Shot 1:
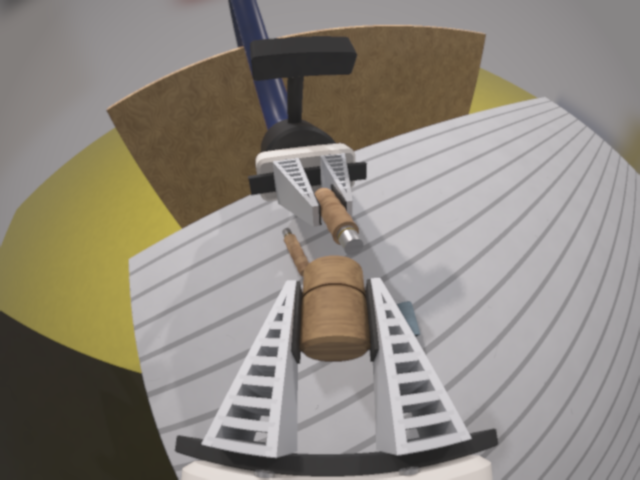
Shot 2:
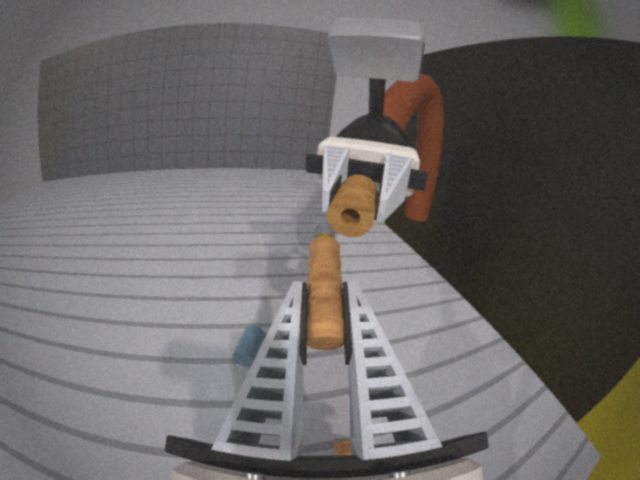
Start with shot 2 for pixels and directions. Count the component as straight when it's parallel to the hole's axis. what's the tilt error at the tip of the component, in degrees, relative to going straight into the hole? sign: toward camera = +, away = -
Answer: +6°

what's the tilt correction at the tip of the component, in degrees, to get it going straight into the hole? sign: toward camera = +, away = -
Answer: -6°

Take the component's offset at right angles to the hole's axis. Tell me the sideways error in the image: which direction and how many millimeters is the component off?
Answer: Left, 9.3 mm

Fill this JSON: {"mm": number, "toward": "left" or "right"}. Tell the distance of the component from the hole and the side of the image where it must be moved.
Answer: {"mm": 9.3, "toward": "right"}

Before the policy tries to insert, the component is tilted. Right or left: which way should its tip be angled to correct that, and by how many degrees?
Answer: Right, 18 degrees

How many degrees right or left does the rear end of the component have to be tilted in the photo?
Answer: 18° left.
